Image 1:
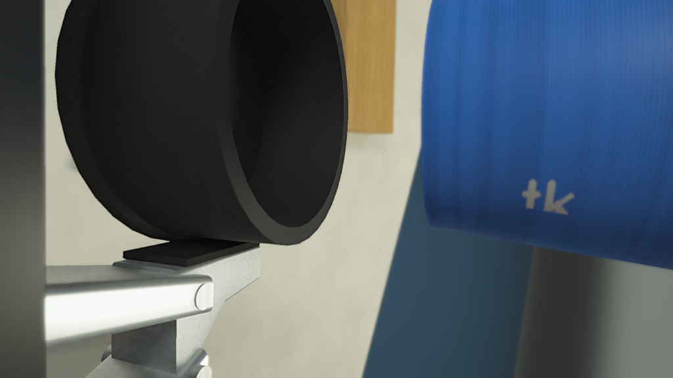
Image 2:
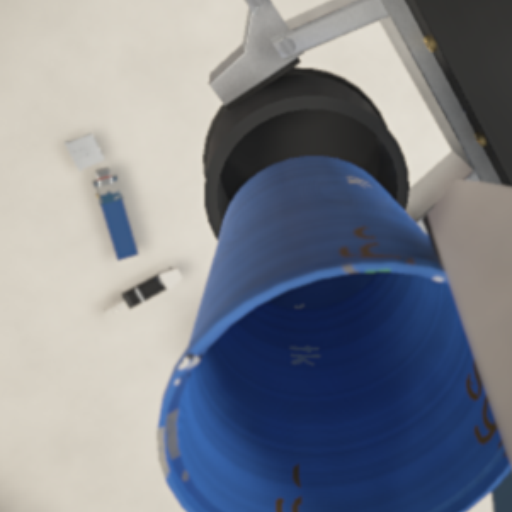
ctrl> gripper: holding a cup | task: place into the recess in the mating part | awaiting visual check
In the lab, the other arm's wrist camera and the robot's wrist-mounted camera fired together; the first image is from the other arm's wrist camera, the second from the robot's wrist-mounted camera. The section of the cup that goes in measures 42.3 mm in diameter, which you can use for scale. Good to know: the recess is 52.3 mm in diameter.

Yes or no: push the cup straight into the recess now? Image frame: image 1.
Yes. It's lined up and straight, so slide it straight in.
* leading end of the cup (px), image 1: [438, 114]
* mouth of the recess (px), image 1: [302, 101]
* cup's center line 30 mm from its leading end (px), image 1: [626, 111]
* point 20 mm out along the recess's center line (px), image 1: [398, 97]
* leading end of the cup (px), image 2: [310, 237]
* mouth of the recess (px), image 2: [309, 196]
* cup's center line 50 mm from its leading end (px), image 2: [346, 381]
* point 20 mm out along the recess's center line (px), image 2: [318, 228]
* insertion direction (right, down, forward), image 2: [-0.16, -0.40, 0.90]
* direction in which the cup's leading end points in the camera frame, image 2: [-0.16, -0.40, 0.90]
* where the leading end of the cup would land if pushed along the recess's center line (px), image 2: [298, 191]
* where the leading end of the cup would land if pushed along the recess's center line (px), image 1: [305, 117]
